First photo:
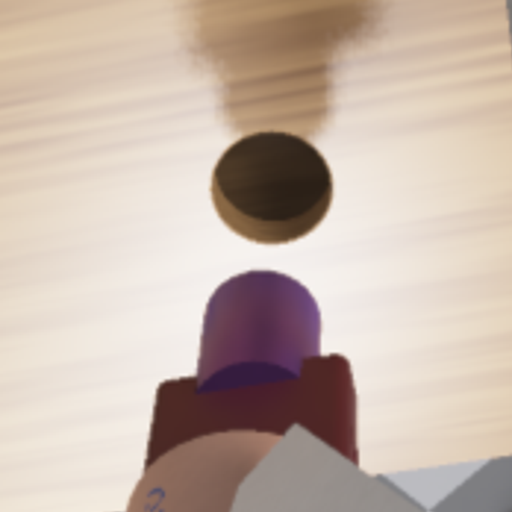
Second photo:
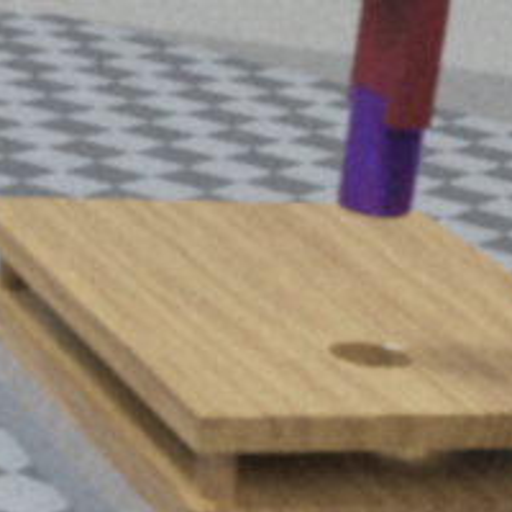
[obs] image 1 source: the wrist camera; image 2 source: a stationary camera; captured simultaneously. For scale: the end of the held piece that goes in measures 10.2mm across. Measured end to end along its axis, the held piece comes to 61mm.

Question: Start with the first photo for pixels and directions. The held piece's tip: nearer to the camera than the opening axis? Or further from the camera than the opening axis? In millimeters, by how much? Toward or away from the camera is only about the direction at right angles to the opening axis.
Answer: 2.7 mm further
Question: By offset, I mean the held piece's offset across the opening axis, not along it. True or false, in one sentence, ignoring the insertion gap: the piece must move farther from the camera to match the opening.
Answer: False, it must not move farther from the camera.
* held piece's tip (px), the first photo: (262, 319)
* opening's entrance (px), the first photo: (271, 189)
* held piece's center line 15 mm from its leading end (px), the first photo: (255, 413)
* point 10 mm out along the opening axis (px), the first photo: (268, 238)
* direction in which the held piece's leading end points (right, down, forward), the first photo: [0.07, -0.61, 0.79]
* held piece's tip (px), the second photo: (373, 208)
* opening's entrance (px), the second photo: (370, 354)
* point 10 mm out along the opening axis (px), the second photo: (382, 282)
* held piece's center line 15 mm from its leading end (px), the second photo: (391, 94)
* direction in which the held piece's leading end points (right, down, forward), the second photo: [-0.11, 0.89, 0.44]
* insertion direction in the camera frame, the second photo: [-0.11, 0.89, 0.44]
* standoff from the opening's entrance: 19.9 mm
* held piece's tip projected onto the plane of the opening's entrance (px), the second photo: (351, 352)
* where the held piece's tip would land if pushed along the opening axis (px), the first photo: (269, 215)
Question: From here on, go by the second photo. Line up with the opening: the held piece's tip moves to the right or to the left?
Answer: right
